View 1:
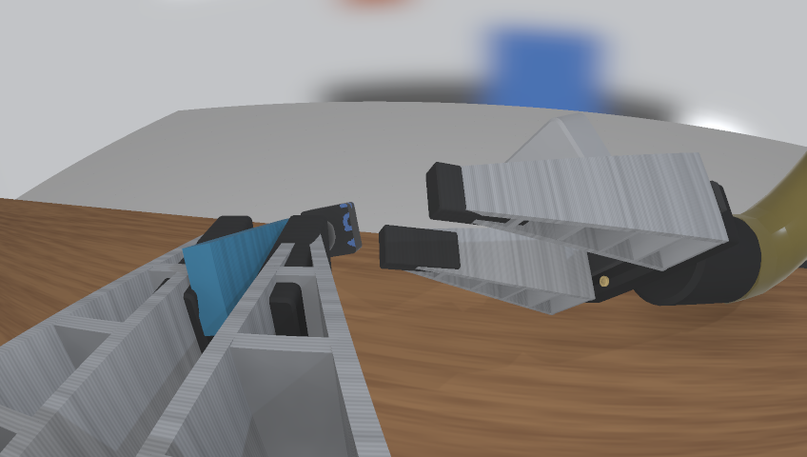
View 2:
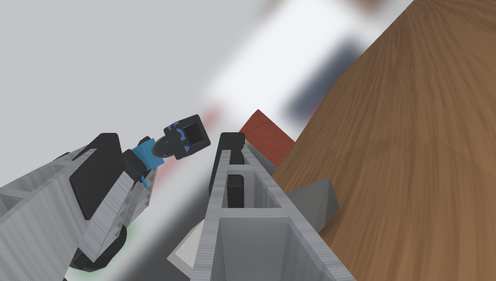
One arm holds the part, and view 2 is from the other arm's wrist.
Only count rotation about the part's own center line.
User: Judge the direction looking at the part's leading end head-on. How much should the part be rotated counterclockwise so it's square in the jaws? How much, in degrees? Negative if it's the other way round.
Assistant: 11
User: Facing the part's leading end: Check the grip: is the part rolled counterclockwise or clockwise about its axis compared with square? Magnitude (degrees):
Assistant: clockwise, 11°
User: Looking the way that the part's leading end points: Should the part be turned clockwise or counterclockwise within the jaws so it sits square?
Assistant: clockwise
